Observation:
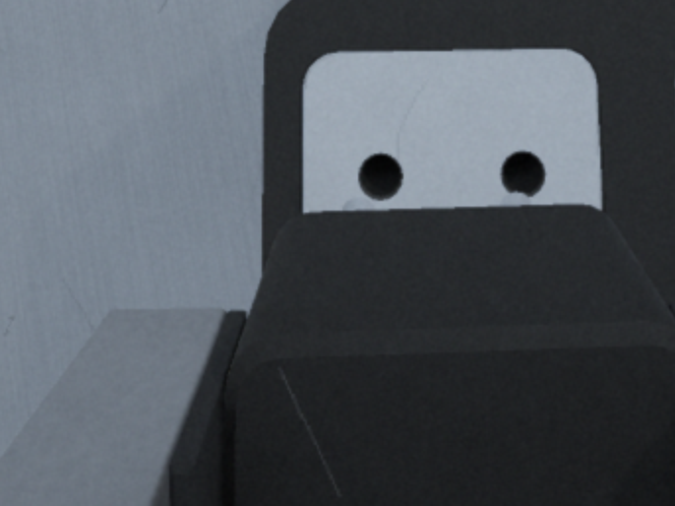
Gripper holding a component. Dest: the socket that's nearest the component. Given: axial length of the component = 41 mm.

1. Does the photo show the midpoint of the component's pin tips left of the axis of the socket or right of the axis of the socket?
left
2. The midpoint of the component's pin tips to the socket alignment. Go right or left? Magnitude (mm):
right, 2.2 mm
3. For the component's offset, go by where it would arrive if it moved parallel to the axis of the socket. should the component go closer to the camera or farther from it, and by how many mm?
closer to the camera, 0.6 mm
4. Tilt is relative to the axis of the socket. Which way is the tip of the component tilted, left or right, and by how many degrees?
Left, 2 degrees
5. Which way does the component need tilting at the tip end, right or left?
Right
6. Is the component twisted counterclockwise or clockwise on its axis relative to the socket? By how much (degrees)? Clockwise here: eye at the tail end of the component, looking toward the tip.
0°
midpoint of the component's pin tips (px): [437, 212]
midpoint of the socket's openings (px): [451, 175]
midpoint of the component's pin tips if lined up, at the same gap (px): [454, 205]
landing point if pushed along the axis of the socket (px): [436, 181]
